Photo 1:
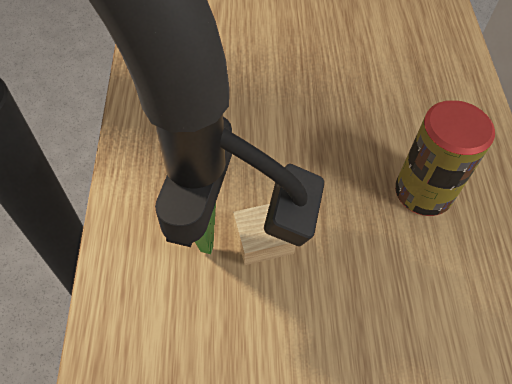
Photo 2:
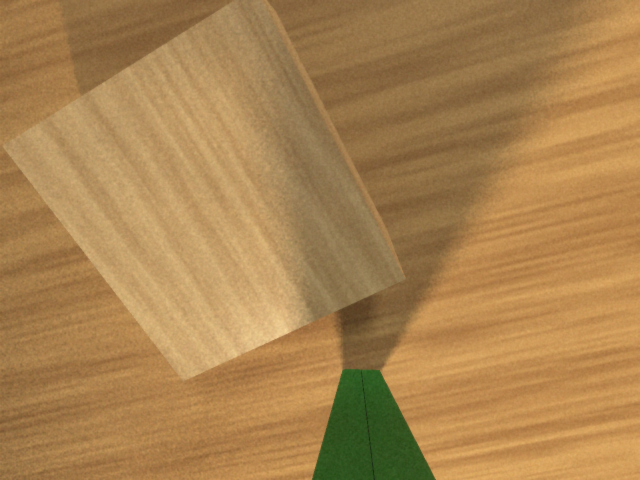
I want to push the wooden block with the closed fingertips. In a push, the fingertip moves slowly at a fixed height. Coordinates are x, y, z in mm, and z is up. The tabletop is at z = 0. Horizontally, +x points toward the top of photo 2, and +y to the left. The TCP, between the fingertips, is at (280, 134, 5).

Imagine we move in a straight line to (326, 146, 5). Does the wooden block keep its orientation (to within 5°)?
No

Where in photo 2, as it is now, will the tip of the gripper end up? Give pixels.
(312, 218)
